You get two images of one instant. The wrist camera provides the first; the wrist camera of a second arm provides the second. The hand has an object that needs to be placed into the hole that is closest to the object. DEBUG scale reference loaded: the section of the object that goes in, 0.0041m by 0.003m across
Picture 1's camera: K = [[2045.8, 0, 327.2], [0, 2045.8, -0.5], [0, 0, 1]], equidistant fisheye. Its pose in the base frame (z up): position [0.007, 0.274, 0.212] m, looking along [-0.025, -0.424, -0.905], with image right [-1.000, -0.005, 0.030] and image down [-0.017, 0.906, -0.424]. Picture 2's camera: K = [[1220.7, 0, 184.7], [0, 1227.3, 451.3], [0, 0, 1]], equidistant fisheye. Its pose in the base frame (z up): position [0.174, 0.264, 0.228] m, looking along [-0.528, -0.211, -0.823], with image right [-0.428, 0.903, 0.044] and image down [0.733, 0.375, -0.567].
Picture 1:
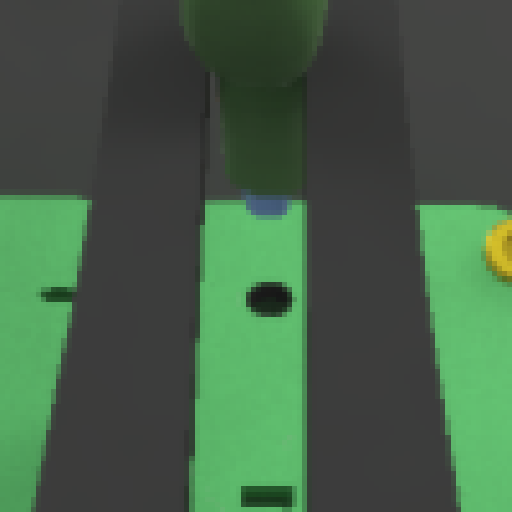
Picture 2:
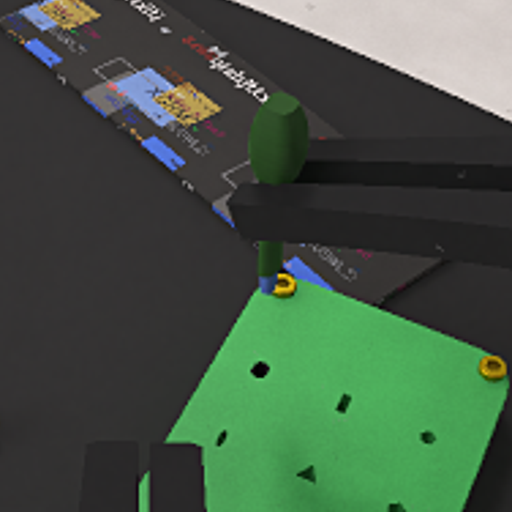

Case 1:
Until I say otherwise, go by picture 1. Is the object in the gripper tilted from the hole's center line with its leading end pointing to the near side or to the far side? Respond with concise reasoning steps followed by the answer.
Leading end at (267, 203)
30 mm back along its center line: (259, 56)
If it were straight, that would be at (268, 71)
The difference has a component of 14.2 px to the far side
At about 12.15 px/mm, that's 14.2 / 12.15 = 1.2 mm
Its rear end leans asin(1.2 / 30) = 2° that way, so its leading end points to the near side
Answer: near side
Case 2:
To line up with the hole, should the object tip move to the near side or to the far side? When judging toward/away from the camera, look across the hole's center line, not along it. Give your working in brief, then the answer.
Picture 1: leading end at (267, 203), hole at (269, 299)
Picture 2: leading end at (268, 288), hole at (260, 369)
Let g be the gap along the axis, d the offset away from picture 1's camera, and s the offset to the right in picture 1
s ≈ -0.3 mm
In picture 1 it looks 8.6 mm out along the axis: 0.29 g + 0.96 d = 8.6
In picture 2 it looks 17.0 mm out along the axis: 0.63 g + 0.22 d + 0.75 s = 17.0
Solving: g = 27.1 mm, d = 0.8 mm
Answer: near side
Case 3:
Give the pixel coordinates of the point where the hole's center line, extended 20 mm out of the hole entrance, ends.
(270, 237)
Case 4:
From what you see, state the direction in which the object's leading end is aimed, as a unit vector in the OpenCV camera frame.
[-0.01, 0.46, 0.89]
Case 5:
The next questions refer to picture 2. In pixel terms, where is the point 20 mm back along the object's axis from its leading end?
(273, 220)
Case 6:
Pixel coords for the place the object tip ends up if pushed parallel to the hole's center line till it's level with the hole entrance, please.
(256, 369)
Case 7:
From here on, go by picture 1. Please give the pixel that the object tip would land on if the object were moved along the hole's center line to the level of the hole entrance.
(267, 291)
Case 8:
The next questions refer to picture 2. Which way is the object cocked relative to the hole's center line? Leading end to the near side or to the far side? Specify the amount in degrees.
1° to the far side
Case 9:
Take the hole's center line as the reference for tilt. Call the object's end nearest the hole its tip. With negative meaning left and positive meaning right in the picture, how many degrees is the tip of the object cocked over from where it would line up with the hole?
3°
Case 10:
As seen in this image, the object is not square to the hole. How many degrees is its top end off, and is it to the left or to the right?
3 degrees, to the left
